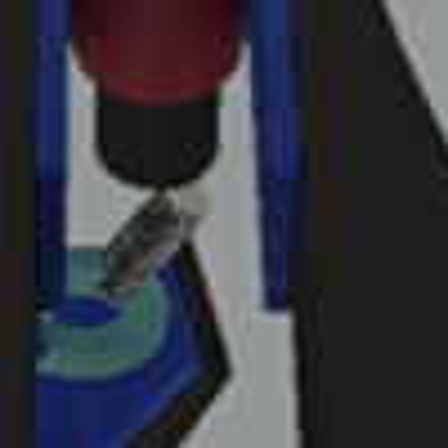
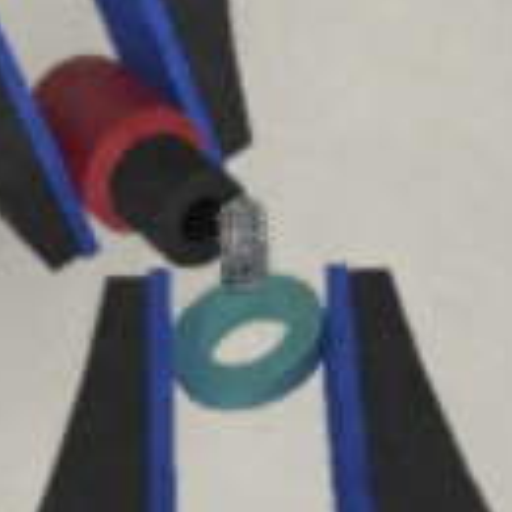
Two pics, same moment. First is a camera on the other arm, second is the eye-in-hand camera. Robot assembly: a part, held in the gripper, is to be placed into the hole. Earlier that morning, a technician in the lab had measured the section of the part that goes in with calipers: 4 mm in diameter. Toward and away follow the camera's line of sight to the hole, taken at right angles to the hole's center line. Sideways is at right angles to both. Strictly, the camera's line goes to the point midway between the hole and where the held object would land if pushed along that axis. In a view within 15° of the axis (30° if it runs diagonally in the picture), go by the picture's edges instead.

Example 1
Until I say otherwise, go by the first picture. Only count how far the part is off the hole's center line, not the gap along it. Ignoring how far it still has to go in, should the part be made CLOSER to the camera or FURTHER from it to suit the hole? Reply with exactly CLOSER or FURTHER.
FURTHER
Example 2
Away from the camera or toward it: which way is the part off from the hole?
toward
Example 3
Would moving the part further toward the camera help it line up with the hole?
No
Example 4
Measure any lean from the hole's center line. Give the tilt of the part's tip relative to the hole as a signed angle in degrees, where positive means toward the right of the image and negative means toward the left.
+30°
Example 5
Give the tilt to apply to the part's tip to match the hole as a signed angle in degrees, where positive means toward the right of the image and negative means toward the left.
-30°
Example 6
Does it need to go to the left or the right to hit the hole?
left
